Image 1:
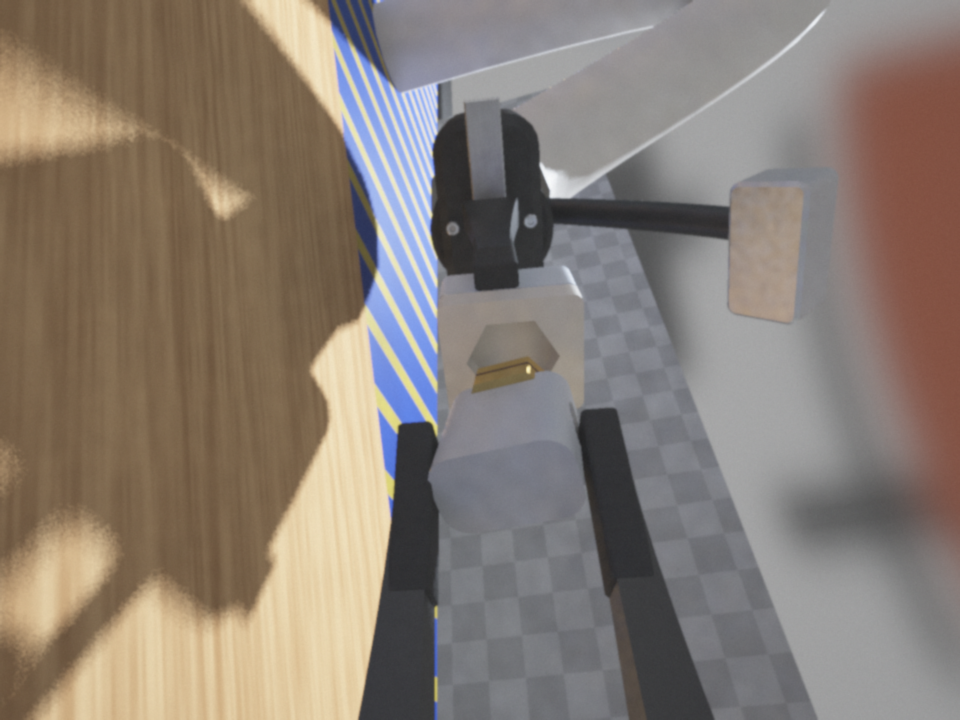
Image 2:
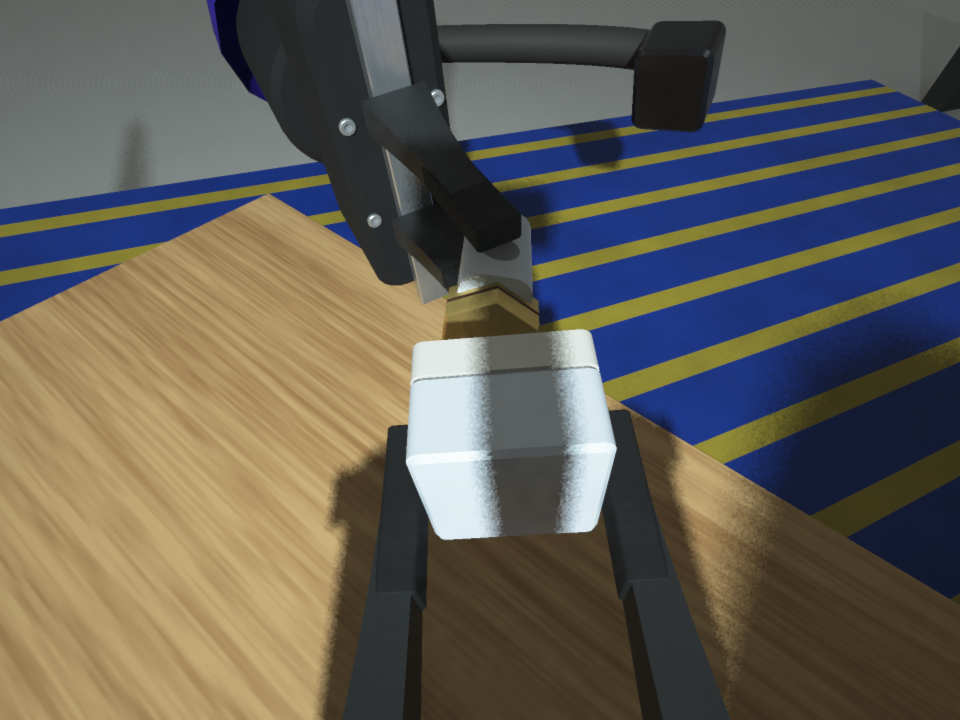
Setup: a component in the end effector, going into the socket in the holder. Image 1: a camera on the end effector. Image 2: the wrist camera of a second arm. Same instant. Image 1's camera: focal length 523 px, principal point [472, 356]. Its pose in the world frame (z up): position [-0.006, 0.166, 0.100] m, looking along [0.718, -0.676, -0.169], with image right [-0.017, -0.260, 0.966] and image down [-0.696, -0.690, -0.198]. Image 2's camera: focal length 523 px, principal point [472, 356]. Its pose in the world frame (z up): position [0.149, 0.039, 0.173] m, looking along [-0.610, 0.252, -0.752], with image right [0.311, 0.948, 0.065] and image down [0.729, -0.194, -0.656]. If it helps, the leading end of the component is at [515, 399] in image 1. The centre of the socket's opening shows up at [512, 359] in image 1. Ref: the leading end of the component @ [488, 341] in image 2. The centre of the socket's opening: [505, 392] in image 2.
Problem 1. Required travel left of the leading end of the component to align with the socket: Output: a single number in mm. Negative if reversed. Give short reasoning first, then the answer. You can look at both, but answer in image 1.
Leading end at [515, 399], socket at [512, 359]
Gap along the axis ≈ 14.3 mm
Pushed straight in, it lands at [512, 370]
Its miss has a component of 1.6 px left
Scale that way ≈ 3.85 px/mm
Offset = 1.6 / 3.85 = 0.4 mm
Answer: -0.4
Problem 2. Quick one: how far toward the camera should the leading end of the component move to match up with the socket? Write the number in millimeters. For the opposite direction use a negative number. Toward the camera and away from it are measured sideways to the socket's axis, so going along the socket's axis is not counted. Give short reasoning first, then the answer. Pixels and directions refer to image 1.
Image 1: leading end at [515, 399], socket at [512, 359]
Image 2: leading end at [488, 341], socket at [505, 392]
Let g be the gap along the axis, d the offset away from image 1's camera, and s the offset to the right in image 1
s ≈ -0.4 mm
In image 1 it looks 9.3 mm out along the axis: 0.47 g + 0.88 d = 9.3
In image 2 it looks 11.6 mm out along the axis: 0.83 g + 0.02 d + 0.56 s = 11.6
Solving: g = 14.2 mm, d = 3.0 mm
Answer: 3.0
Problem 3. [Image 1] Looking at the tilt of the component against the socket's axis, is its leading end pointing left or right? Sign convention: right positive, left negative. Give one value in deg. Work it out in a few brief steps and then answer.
Leading end at [515, 399]
30 mm back along its center line: [507, 475]
If it were straight, that would be at [526, 484]
The difference has a component of 17.5 px left
At about 5.39 px/mm, that's 17.5 / 5.39 = 3.2 mm
Its back end leans asin(3.2 / 30) = 6° that way, so its leading end points right
Answer: 6
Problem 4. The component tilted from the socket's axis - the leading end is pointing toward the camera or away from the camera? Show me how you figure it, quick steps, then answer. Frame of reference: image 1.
If it were straight, the component would be seen about 32° from end-on
It's seen about 28° from end-on
Its back end leans 32 - 28 = 4° toward the camera, so its leading end points away from the camera
Answer: away
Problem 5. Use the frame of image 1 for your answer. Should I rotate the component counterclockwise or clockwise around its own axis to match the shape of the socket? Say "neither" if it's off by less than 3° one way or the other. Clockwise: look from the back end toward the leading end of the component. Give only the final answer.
clockwise
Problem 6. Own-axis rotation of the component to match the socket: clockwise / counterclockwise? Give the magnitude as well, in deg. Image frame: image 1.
clockwise, 13°
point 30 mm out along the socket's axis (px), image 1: [521, 427]
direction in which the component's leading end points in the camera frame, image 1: [0.13, -0.40, 0.91]
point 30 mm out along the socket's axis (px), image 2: [497, 290]
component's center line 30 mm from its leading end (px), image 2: [492, 263]
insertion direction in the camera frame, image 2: [0.02, 0.78, -0.62]
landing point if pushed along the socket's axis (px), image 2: [491, 394]
